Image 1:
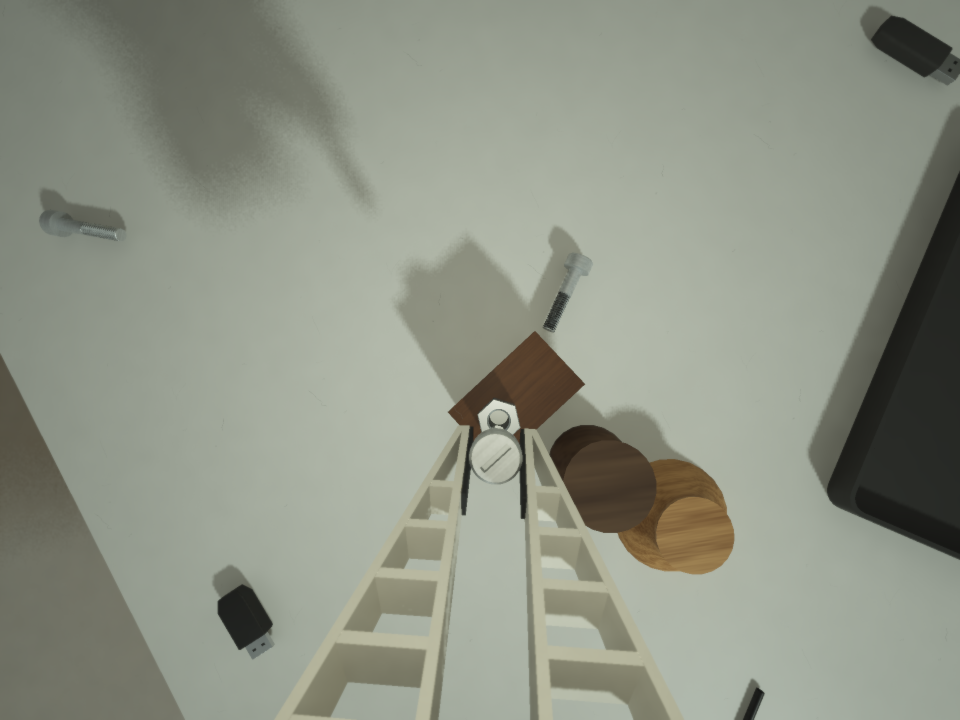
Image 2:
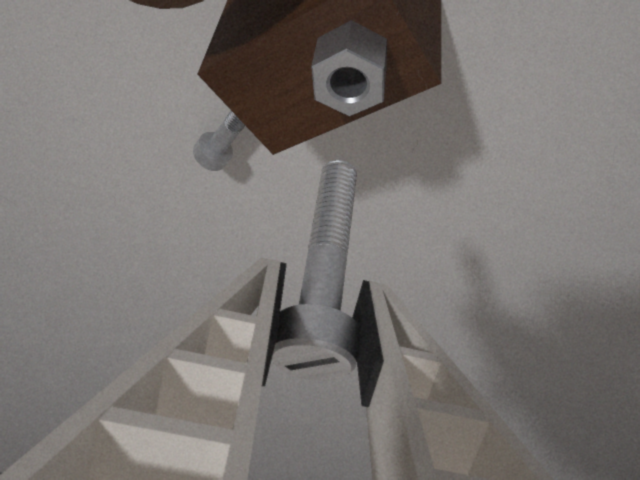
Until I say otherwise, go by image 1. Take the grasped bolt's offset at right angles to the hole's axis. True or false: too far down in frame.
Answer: True
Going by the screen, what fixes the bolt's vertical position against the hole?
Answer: Bring it higher
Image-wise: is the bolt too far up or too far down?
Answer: Too far down
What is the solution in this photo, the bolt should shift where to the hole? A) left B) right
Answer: B
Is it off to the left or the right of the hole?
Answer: left
